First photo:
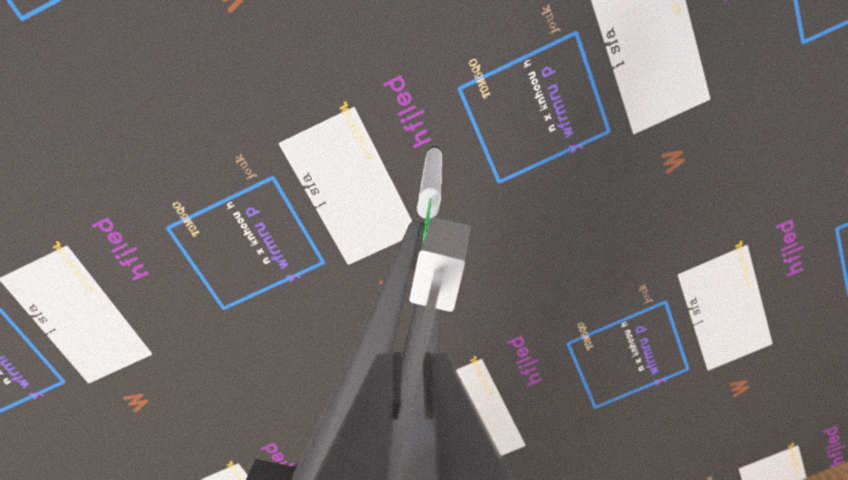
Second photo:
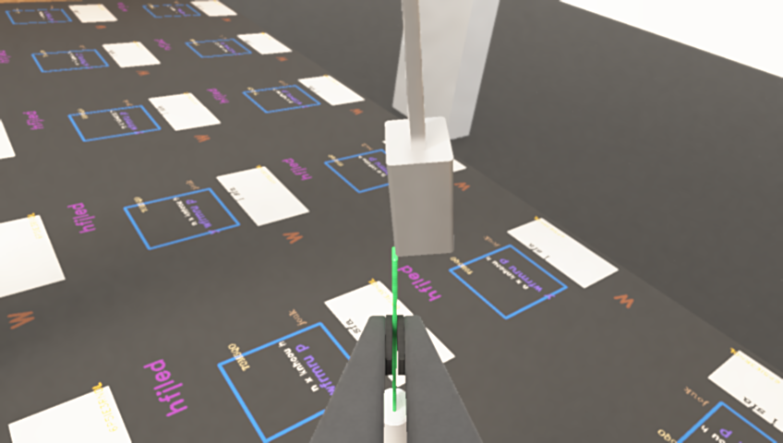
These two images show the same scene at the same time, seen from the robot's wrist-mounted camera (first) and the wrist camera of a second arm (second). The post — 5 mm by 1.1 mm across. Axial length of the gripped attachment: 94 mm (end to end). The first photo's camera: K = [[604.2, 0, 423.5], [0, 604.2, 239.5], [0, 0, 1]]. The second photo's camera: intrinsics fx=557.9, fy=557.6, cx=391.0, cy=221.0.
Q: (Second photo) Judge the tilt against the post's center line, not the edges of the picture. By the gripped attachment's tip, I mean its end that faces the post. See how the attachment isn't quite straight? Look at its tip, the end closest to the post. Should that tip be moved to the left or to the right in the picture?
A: Left
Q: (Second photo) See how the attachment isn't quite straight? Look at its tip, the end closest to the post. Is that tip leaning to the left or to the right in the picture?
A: Right
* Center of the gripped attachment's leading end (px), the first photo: [445, 244]
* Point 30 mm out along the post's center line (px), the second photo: [395, 117]
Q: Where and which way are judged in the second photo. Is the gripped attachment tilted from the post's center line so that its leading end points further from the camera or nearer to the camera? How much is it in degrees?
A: 8.4° further
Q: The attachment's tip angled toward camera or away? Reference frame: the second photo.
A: away
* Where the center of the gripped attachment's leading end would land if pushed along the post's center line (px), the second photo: [421, 245]
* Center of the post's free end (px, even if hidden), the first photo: [425, 244]
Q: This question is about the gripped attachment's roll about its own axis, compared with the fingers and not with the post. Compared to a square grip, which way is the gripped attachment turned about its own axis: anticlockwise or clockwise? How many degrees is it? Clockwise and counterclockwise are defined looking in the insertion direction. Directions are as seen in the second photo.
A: 9.9° clockwise
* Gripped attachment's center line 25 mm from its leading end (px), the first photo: [435, 287]
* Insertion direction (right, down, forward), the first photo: [0.03, -0.32, 0.95]
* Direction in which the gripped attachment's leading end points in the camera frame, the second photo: [0.07, 0.77, 0.64]
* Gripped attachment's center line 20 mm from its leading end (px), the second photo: [417, 149]
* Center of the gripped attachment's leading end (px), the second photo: [422, 230]
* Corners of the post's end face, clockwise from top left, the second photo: [392, 246], [397, 246], [397, 259], [392, 259]
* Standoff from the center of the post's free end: 3.8 mm
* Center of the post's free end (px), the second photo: [394, 252]
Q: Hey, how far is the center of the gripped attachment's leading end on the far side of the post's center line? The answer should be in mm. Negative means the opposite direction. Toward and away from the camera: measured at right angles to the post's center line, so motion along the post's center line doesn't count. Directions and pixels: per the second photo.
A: 3.0
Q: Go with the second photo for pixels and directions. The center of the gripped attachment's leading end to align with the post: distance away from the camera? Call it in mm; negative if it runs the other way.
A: -3.0
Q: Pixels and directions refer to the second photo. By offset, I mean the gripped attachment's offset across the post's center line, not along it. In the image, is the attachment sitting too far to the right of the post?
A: Yes
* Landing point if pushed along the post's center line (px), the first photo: [445, 240]
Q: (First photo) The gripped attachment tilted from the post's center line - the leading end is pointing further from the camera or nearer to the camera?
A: Nearer
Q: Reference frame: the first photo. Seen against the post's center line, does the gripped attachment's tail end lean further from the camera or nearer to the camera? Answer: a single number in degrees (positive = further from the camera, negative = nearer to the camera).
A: 7.4
